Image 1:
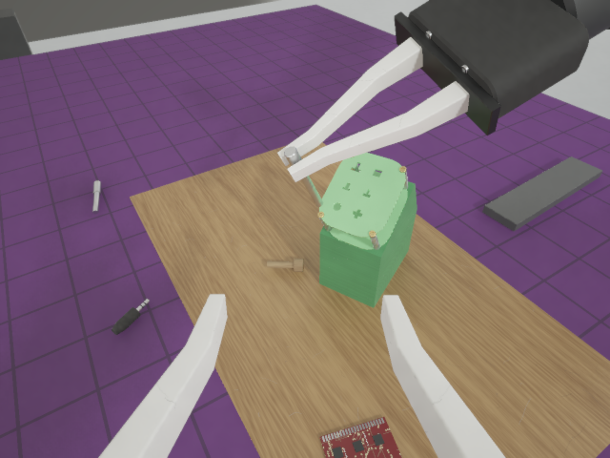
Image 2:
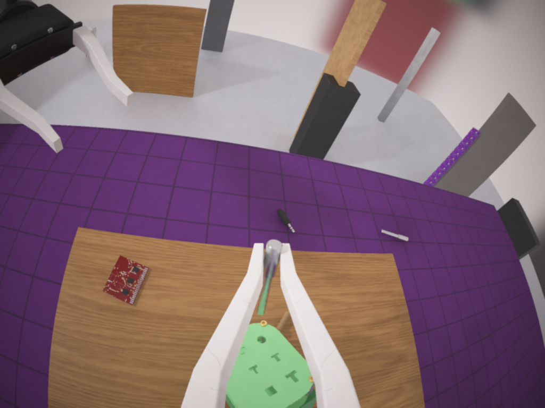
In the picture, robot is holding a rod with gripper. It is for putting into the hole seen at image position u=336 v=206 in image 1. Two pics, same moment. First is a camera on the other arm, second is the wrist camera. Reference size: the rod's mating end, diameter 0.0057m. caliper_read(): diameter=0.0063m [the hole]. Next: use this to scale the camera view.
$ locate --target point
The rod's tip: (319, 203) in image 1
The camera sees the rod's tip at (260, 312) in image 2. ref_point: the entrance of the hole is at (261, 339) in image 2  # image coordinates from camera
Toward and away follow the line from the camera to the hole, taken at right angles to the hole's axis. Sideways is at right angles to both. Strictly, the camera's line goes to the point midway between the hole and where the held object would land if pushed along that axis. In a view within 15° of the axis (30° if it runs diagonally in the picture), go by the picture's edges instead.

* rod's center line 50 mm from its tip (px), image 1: (294, 159)
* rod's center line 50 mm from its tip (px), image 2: (272, 255)
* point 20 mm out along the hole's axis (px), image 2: (261, 323)
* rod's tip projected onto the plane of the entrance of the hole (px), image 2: (261, 327)
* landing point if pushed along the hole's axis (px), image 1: (325, 214)

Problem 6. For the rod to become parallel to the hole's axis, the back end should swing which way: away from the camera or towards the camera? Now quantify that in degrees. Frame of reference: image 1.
towards, 9°

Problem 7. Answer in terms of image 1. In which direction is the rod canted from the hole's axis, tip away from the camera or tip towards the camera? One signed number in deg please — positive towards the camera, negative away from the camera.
9

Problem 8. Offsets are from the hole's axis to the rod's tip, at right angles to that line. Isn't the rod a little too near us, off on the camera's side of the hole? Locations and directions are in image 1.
Yes

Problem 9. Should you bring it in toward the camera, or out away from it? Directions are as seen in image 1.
Out away from it

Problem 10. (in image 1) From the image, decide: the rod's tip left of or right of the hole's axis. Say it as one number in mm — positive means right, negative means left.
-10

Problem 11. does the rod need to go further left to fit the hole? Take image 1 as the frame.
no
